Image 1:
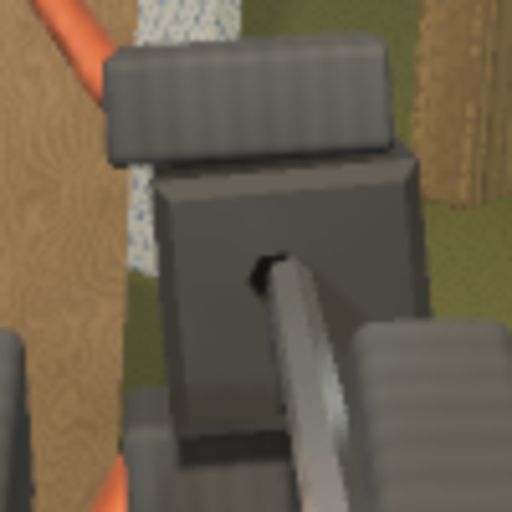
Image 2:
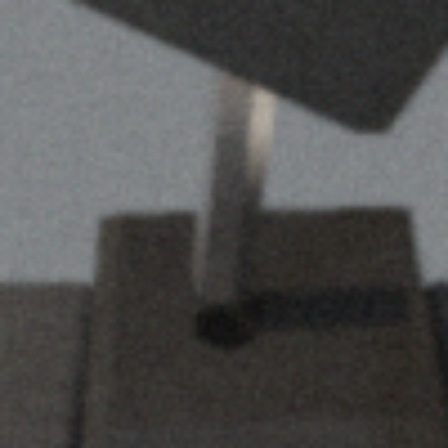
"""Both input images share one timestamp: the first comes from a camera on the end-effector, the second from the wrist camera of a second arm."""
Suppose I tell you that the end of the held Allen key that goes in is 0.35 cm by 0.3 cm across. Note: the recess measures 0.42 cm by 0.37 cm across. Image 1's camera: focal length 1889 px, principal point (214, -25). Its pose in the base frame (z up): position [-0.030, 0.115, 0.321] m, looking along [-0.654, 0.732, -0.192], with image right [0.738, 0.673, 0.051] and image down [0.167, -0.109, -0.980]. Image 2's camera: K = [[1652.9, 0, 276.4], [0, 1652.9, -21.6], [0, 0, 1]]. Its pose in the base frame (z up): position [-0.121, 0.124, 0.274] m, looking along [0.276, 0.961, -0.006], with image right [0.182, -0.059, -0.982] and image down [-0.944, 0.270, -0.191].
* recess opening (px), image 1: (275, 279)
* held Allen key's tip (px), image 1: (289, 279)
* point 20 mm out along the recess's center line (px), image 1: (289, 338)
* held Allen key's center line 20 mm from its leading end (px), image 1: (307, 368)
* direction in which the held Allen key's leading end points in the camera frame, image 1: [-0.02, -0.12, 0.99]
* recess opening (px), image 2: (228, 325)
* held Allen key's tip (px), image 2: (222, 285)
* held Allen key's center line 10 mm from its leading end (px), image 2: (237, 141)
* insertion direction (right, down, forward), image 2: [0.00, 0.86, 0.51]
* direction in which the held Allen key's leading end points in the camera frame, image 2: [-0.10, 0.85, 0.51]
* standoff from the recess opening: 2.1 mm
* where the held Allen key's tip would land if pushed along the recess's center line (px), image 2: (222, 313)
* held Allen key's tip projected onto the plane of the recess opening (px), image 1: (287, 274)

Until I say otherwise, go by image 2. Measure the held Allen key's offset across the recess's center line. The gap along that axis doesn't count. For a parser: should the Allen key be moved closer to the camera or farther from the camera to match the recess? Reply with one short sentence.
It should be moved closer to the camera.

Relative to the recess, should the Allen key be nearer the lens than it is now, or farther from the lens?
Nearer

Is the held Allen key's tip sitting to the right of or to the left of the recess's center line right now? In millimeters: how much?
0.3 mm left

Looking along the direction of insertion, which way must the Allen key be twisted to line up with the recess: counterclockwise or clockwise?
clockwise

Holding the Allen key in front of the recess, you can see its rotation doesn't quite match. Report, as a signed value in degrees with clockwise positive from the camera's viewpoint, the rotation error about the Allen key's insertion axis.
-16 degrees

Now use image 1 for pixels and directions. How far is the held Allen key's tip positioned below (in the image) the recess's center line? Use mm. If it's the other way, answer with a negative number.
-0.4
